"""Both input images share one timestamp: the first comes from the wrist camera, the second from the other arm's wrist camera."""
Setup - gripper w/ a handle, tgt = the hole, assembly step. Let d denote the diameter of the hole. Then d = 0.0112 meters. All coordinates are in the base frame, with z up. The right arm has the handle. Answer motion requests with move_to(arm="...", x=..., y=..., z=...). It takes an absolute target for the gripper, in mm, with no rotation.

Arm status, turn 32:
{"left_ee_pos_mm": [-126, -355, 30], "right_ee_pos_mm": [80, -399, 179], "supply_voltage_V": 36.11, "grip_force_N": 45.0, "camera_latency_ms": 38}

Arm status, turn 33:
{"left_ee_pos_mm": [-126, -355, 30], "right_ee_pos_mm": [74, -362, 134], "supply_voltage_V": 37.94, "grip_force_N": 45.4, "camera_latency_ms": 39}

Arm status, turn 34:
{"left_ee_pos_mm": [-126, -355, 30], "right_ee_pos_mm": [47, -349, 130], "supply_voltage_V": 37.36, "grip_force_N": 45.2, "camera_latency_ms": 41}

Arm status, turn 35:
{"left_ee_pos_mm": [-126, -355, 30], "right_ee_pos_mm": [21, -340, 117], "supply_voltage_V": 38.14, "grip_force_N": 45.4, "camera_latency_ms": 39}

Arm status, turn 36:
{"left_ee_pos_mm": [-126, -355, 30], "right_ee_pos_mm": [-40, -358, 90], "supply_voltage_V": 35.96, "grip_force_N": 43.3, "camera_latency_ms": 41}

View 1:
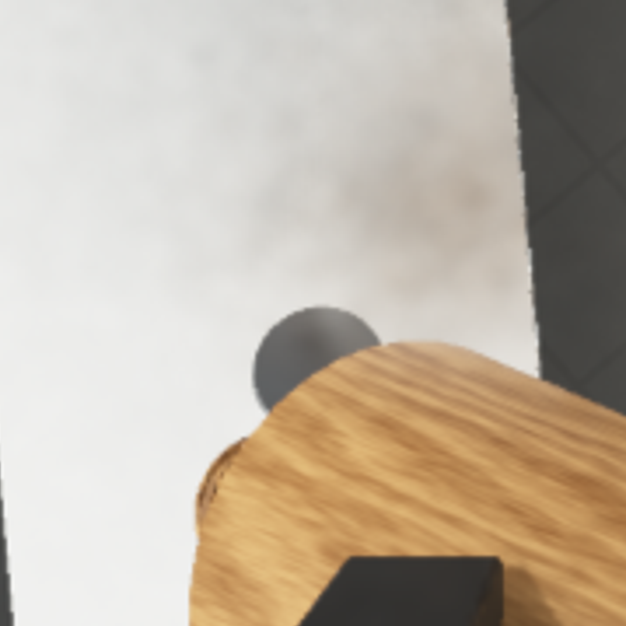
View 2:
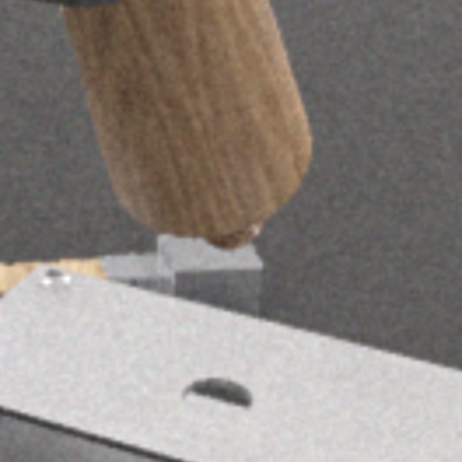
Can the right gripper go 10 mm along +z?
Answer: move_to(arm="right", x=-40, y=-358, z=100)
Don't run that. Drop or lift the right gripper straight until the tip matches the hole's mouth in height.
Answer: move_to(arm="right", x=-40, y=-358, z=61)
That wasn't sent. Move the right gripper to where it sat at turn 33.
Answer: move_to(arm="right", x=74, y=-362, z=134)
